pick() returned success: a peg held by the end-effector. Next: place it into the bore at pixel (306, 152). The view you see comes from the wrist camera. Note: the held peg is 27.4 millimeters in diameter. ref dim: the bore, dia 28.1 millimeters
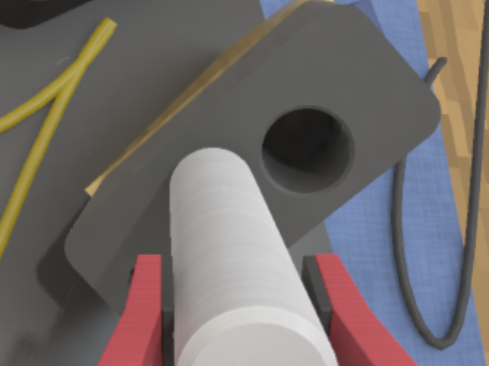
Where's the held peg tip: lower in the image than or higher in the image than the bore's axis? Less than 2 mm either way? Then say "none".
lower

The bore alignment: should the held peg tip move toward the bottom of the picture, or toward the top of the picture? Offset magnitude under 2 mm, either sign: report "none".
up

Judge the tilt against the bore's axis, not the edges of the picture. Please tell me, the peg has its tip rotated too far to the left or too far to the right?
Too far to the left.

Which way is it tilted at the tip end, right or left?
left

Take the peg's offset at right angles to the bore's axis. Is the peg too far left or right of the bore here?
left

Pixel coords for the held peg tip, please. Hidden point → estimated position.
[211, 187]

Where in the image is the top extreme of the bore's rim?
[308, 109]

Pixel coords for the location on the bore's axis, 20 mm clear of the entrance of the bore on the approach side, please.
[313, 167]

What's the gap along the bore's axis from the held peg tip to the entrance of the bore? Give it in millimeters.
Can't tell exactly from nearly end-on: probably 0 to 25 mm. A look from the side would settle it.

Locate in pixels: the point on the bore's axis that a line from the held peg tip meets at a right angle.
[307, 154]

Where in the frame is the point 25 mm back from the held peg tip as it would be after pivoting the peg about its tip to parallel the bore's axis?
[209, 210]

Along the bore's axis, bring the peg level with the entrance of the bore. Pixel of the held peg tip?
[211, 185]
